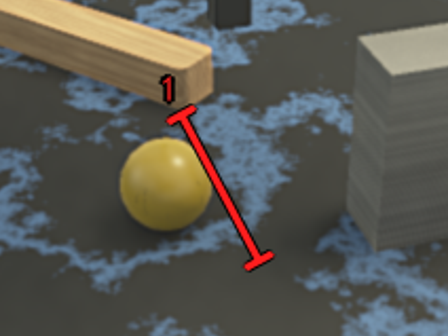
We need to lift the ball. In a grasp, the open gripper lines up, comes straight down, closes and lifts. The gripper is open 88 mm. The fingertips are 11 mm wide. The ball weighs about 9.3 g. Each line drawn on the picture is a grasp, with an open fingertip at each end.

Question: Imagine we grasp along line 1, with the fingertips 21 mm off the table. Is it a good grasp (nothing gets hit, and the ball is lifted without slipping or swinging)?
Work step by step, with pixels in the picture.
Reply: Open fingertips: [181, 114] and [259, 260]
Way in: clear.
The fingers overlap it by 7 mm from their tips.
They meet a corner or a slope.
That's too steep for friction to hold.
Answer: No.
